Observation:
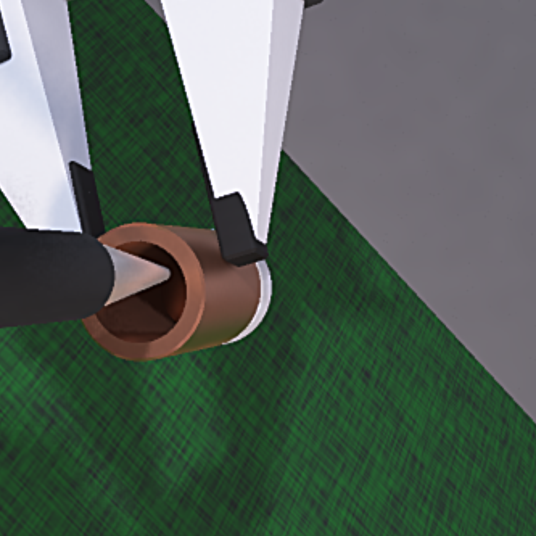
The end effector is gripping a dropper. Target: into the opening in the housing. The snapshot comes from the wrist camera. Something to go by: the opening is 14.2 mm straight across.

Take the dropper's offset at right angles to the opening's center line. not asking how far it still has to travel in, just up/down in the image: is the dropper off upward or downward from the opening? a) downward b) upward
b
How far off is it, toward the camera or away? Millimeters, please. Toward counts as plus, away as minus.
+4.4 mm
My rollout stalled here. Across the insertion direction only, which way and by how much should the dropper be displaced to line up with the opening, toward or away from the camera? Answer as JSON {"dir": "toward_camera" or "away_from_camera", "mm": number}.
{"dir": "away_from_camera", "mm": 4.4}
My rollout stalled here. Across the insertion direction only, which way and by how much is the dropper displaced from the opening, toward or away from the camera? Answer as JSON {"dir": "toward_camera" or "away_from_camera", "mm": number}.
{"dir": "toward_camera", "mm": 4.4}
